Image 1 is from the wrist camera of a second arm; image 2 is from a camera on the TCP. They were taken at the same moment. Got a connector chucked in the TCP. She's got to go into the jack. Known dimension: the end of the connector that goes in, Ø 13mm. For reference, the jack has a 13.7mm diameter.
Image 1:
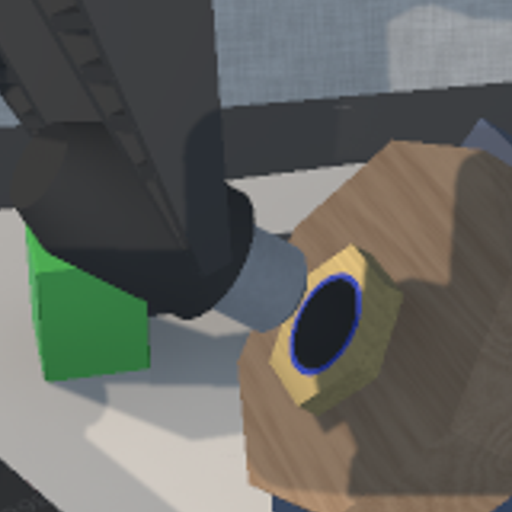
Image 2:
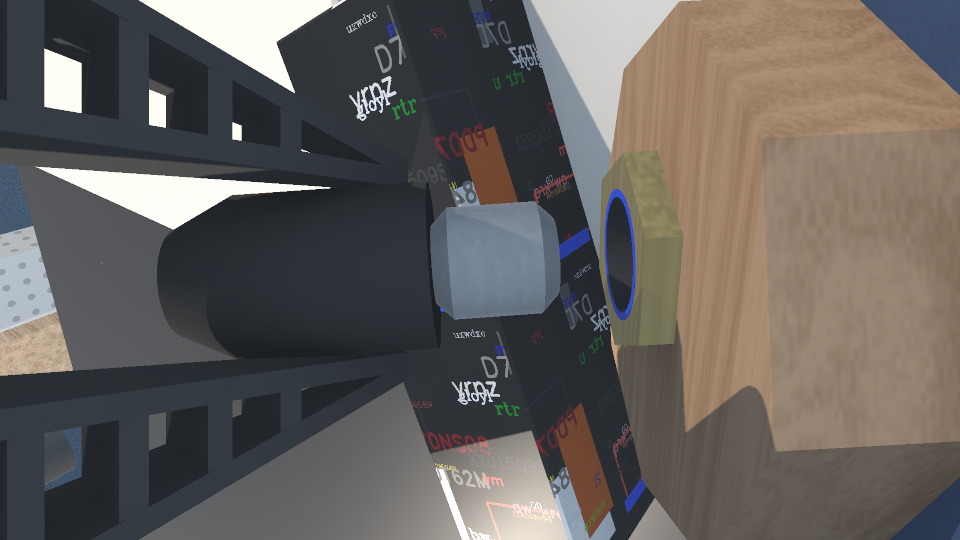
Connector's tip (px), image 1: (286, 294)
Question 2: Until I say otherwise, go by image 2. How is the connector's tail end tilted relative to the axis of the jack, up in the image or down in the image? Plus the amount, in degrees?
1° down
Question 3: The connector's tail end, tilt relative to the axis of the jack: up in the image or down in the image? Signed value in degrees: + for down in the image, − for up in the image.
1
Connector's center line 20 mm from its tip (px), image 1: (175, 236)
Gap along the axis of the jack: 8 mm
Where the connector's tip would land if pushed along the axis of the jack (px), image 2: (620, 252)
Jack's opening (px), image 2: (618, 254)
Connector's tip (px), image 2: (554, 256)
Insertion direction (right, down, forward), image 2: [1.00, -0.05, 0.01]
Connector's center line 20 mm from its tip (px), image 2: (382, 268)
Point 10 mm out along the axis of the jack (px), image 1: (271, 296)
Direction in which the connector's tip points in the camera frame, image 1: [0.75, 0.46, 0.47]
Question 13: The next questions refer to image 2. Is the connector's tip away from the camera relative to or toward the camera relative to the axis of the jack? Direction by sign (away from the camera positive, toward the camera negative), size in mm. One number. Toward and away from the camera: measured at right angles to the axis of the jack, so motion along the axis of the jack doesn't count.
-1
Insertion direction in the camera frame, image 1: [0.76, 0.46, 0.45]
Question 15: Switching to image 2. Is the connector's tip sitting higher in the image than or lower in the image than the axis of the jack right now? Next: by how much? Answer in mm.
0 mm
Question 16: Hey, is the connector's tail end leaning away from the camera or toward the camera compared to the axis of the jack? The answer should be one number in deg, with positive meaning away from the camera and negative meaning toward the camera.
0
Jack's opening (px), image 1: (325, 323)
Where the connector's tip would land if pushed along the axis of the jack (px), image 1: (327, 315)
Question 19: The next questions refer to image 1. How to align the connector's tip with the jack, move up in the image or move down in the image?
Down
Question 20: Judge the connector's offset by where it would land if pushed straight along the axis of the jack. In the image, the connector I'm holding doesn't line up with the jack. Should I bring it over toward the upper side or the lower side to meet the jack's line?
lower
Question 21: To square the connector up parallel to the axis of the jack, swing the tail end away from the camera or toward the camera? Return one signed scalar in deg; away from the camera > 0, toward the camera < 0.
1
